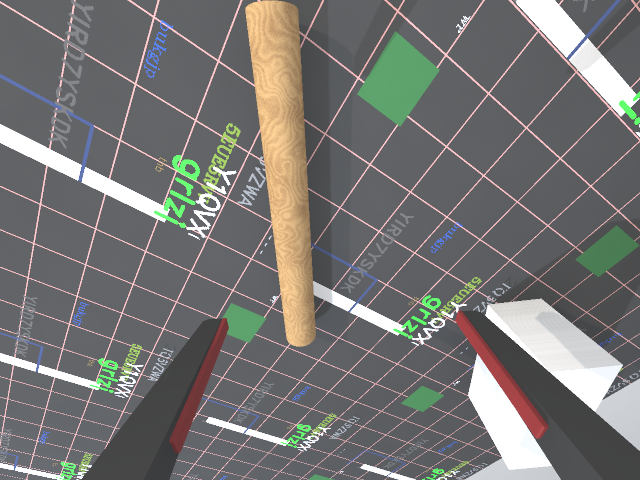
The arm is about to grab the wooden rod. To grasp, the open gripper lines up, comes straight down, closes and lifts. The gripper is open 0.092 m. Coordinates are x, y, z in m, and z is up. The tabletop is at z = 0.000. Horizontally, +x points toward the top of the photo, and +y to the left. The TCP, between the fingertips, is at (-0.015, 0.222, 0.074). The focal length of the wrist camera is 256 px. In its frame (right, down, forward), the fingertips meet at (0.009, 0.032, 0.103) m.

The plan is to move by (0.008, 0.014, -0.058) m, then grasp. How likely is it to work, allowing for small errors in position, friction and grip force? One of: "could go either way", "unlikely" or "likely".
could go either way

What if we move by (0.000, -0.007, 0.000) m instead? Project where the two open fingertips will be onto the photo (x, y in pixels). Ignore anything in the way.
(244, 322) and (472, 315)

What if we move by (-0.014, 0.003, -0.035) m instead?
(246, 296) and (413, 291)

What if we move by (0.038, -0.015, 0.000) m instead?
(256, 236) and (526, 229)

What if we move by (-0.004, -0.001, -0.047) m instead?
(254, 267) and (414, 262)

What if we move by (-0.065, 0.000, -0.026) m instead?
(257, 372) and (409, 366)

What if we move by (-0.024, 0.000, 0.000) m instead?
(236, 363) and (443, 356)

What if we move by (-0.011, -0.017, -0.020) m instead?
(278, 308) and (464, 302)
